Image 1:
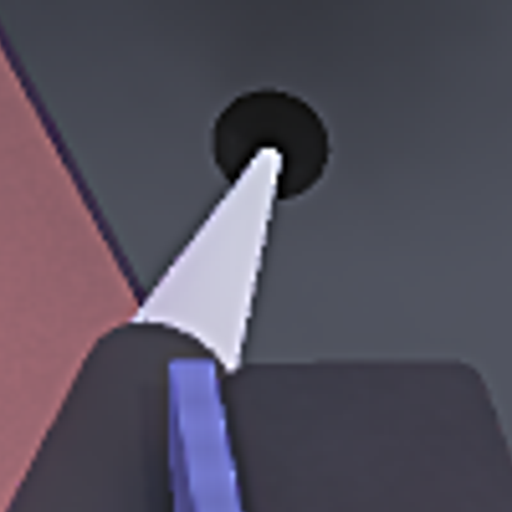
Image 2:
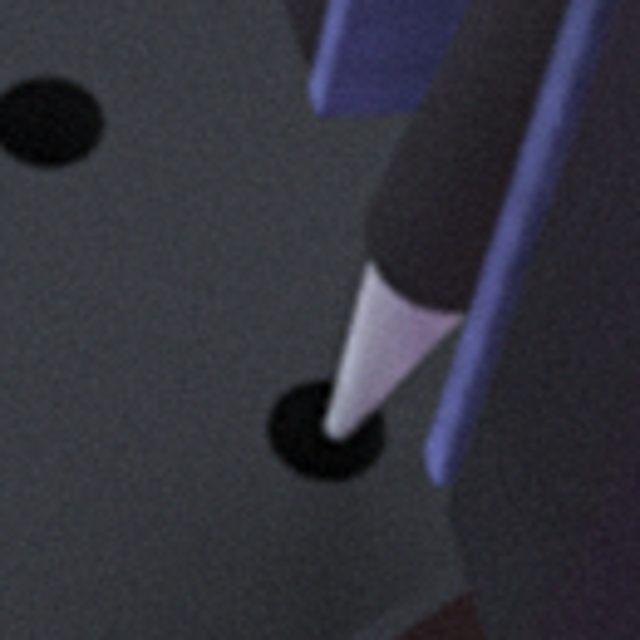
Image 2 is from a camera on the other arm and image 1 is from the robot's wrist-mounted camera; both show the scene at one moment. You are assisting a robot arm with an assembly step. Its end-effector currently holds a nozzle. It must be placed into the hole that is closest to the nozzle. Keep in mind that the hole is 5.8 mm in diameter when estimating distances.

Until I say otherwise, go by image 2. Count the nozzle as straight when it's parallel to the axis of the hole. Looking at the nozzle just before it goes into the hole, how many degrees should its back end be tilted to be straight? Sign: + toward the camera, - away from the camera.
-9°
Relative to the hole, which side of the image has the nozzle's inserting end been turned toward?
Left
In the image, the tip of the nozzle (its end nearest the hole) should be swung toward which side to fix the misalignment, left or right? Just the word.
right
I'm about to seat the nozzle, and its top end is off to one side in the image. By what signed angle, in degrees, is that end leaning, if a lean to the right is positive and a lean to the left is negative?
7°
